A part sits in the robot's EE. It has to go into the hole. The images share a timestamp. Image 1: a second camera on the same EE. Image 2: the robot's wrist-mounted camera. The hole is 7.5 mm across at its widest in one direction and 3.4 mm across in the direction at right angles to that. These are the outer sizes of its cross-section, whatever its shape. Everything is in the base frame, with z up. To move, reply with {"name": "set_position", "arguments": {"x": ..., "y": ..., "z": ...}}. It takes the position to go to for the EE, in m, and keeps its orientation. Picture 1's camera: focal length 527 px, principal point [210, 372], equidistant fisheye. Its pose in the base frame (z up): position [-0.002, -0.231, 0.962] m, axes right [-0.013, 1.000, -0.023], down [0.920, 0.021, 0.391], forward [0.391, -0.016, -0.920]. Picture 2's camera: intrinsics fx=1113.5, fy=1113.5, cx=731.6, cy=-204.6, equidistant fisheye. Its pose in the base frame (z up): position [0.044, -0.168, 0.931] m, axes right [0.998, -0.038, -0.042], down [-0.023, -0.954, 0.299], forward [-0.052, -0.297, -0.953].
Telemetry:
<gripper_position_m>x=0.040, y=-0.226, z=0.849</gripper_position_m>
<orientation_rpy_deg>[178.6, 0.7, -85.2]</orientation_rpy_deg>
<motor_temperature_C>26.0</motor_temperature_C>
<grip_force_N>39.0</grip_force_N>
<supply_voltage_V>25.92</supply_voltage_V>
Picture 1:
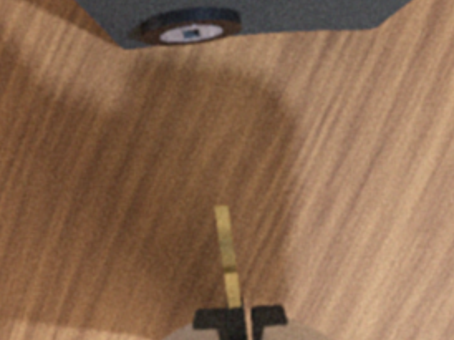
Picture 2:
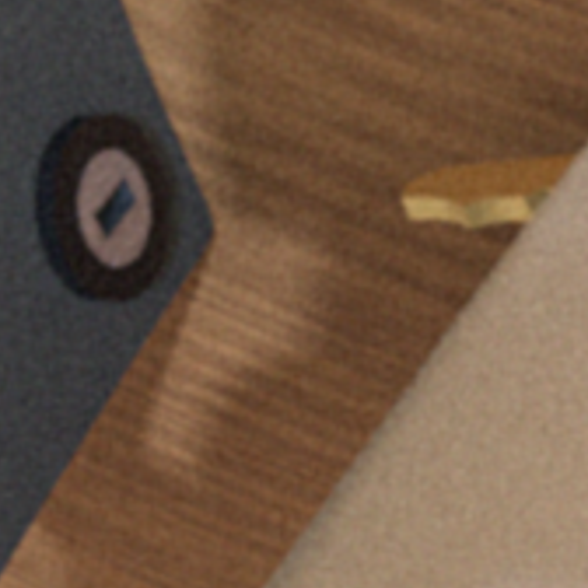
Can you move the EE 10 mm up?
{"name": "set_position", "arguments": {"x": 0.040, "y": -0.226, "z": 0.859}}
